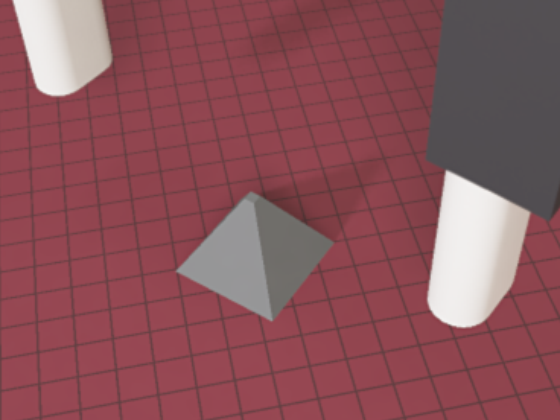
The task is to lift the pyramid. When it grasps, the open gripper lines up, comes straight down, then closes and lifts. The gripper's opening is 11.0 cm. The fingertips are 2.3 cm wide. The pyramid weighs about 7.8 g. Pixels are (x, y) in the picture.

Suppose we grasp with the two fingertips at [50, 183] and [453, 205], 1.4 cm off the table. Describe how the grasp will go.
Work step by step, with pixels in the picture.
Way in: clear.
The fingers overlap it by 1.0 cm from their tips.
They meet a corner or a slope.
That's too steep for friction to hold.
Answer: It slips out of the fingers as they lift.
